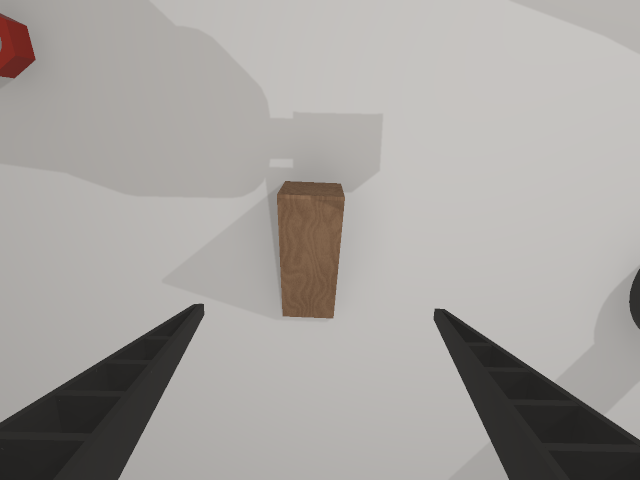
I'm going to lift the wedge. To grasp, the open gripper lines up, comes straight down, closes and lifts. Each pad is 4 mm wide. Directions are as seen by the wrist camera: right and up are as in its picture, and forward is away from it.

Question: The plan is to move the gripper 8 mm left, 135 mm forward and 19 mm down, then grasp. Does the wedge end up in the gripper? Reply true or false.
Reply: false

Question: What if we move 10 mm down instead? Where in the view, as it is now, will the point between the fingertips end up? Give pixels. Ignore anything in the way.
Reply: (319, 340)
